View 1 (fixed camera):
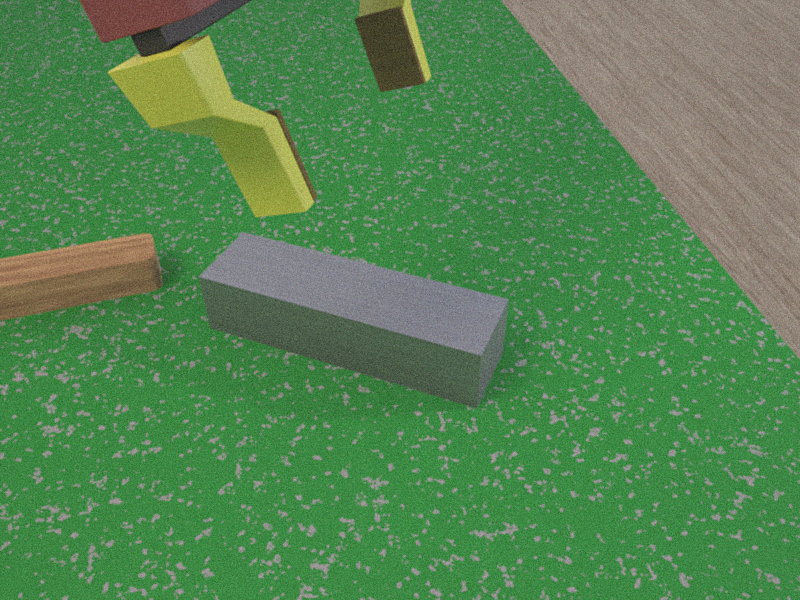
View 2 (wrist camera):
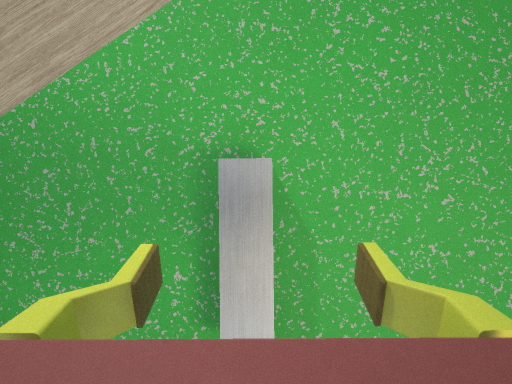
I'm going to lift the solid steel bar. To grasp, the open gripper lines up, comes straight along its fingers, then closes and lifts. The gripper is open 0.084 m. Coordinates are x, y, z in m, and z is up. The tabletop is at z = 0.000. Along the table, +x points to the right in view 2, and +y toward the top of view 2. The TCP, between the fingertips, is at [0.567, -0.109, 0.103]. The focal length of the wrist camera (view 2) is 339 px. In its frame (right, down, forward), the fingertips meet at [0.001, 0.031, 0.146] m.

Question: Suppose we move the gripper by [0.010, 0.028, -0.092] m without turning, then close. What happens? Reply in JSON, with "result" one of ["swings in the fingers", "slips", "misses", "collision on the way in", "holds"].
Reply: {"result": "swings in the fingers"}

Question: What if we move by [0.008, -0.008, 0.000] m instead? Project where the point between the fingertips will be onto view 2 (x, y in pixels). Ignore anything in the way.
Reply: [276, 282]

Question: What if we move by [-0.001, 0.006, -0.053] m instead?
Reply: [256, 234]

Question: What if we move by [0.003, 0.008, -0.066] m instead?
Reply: [263, 229]

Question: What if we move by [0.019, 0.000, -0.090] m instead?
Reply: [285, 237]

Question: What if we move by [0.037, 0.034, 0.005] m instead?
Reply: [346, 184]

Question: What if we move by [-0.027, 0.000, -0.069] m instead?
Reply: [215, 241]

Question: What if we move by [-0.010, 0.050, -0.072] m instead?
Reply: [242, 163]

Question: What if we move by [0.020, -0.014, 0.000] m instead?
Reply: [304, 294]
